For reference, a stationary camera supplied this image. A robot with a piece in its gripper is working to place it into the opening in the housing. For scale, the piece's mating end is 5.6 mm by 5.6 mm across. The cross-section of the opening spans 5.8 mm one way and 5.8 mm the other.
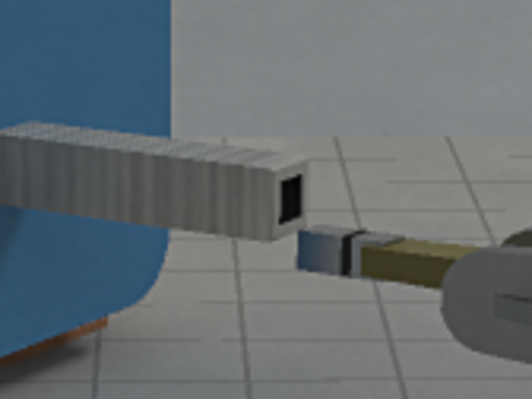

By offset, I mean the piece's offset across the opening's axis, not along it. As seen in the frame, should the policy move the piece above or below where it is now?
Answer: Above

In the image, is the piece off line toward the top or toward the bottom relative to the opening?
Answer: Toward the bottom

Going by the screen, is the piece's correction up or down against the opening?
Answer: The correction is up on the screen.

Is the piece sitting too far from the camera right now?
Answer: Yes
